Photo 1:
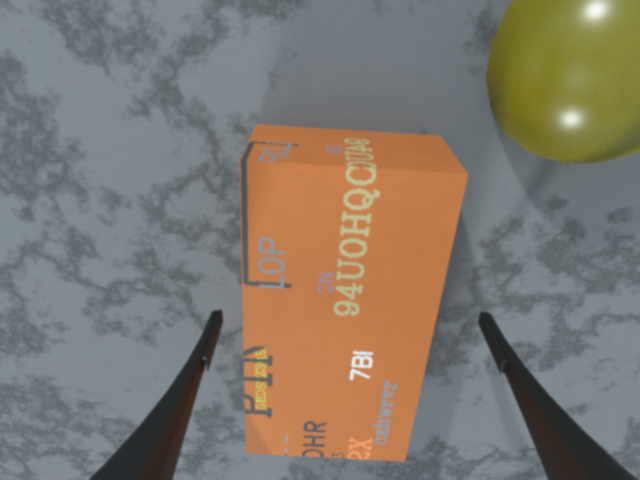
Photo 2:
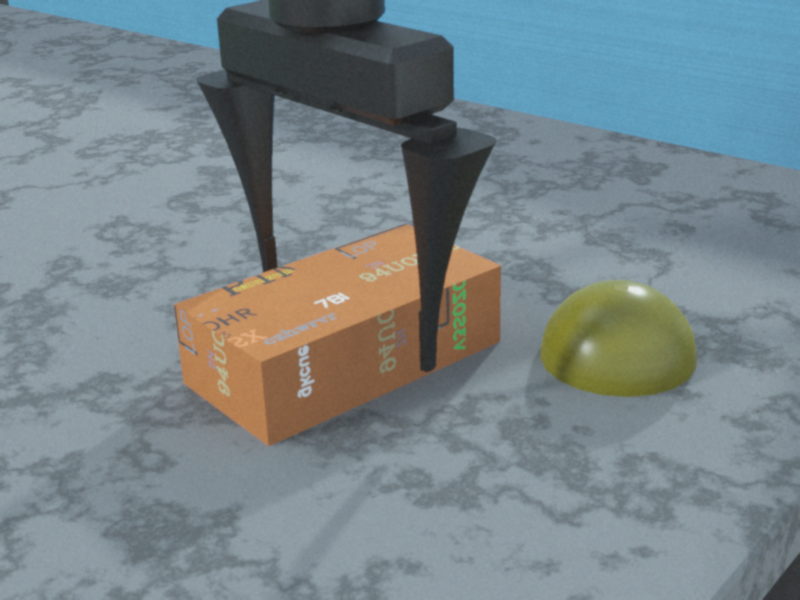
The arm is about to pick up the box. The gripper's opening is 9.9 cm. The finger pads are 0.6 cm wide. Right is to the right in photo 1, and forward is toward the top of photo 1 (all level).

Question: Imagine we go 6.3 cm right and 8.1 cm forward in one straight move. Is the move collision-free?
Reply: No.
